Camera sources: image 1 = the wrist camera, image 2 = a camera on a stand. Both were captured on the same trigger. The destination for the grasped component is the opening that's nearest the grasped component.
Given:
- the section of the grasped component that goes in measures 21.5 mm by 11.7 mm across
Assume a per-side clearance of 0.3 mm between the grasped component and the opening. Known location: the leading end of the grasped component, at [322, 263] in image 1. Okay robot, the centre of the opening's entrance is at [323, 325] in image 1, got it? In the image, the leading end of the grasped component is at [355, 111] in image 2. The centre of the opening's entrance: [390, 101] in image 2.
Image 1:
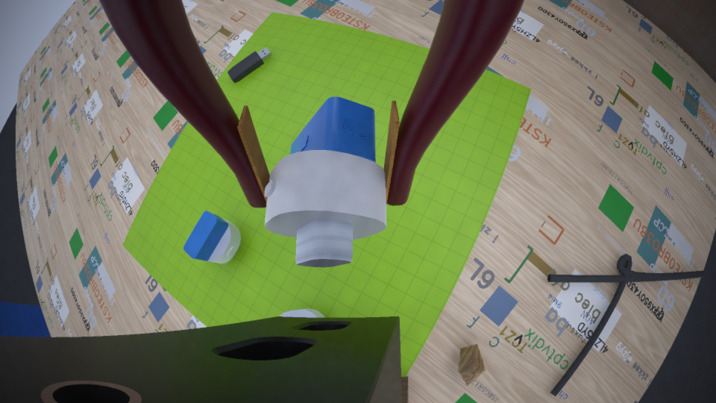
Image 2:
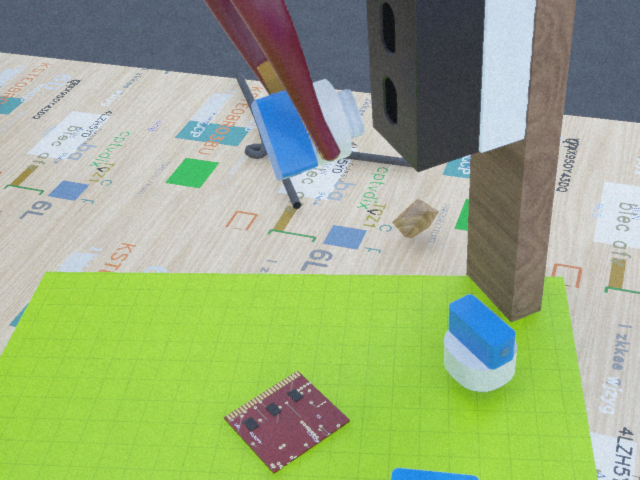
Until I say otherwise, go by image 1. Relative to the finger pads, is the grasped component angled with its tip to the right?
no
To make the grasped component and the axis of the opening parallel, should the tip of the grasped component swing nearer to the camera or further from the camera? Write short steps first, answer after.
If it were straight, the grasped component would be seen about 95° from end-on
It's seen about 97° from end-on
Its tail end leans 97 - 95 = 2° further from the camera, so its tip points nearer to the camera
=> further
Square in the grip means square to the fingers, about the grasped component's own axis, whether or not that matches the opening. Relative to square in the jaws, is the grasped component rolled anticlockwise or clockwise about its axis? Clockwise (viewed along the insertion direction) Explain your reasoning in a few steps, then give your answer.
Across its tip, its midline runs from [303, 261] to [340, 265]
Square in the fingers, that would run from [302, 263] to [342, 264]
So it's rolled about 29° anticlockwise
=> anticlockwise
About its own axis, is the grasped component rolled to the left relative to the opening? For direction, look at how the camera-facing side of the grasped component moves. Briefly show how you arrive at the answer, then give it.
Across its tip, its midline runs from [303, 261] to [340, 265]
Matched to the opening, that would run from [303, 263] to [341, 263]
So it's rolled about 39° to the right
=> no
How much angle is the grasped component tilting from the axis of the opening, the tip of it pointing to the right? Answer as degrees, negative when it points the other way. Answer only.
-3
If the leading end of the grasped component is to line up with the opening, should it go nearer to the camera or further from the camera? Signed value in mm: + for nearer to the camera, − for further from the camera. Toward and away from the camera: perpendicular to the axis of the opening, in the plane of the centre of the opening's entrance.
0.0
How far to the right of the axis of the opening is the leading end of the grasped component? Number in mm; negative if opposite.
0.0
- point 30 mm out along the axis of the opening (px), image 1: [322, 220]
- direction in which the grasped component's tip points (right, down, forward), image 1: [-0.01, 0.95, -0.31]
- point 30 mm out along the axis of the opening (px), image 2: [330, 119]
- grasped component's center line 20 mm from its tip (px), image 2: [314, 125]
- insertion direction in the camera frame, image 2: [0.91, -0.32, 0.27]
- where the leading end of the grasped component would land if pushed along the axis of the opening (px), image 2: [390, 101]
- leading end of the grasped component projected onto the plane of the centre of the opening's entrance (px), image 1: [323, 325]
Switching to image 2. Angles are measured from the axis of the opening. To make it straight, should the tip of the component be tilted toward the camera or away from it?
The tip should be tilted 3° away from the camera.
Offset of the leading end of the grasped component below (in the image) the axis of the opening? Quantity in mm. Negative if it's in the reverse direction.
0.0
